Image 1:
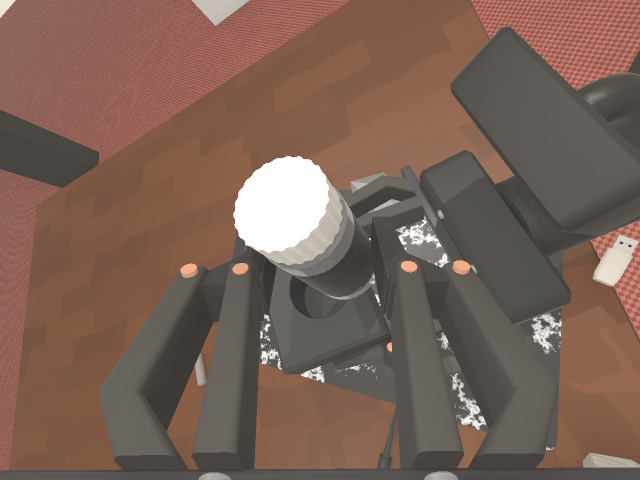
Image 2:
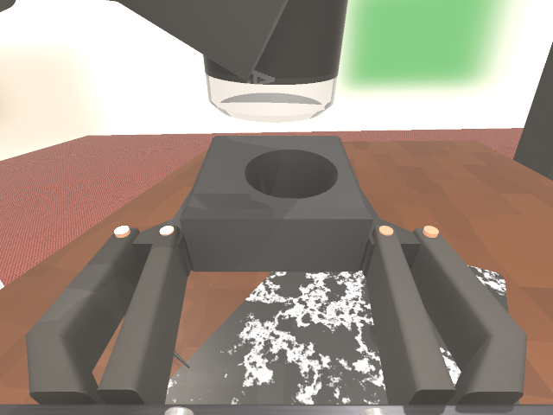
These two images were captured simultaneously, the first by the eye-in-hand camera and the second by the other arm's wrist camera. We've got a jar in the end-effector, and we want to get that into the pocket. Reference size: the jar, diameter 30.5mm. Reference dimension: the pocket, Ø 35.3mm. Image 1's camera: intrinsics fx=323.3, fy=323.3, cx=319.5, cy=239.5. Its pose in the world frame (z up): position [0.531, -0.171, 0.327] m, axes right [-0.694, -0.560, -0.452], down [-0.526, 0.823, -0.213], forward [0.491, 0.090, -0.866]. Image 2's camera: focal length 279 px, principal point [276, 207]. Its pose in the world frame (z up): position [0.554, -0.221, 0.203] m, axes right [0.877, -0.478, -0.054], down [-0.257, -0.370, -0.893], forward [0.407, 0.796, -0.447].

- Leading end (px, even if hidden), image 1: [345, 266]
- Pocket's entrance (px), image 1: [319, 286]
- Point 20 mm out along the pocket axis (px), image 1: [307, 277]
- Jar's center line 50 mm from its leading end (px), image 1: [300, 222]
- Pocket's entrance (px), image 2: [291, 170]
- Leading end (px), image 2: [271, 105]
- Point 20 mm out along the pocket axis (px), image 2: [292, 119]
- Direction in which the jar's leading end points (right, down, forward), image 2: [-0.02, 0.82, 0.57]
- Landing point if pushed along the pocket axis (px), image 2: [272, 204]
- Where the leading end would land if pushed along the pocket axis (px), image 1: [358, 282]
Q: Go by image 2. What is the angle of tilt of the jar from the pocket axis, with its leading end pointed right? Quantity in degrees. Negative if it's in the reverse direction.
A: -1
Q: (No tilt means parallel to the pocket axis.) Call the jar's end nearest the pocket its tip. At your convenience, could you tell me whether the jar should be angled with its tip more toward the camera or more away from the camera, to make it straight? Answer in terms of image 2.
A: Away
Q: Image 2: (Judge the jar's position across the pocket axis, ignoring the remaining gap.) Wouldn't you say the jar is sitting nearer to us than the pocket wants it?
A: Yes
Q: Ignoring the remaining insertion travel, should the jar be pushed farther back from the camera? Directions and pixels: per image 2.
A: Yes.
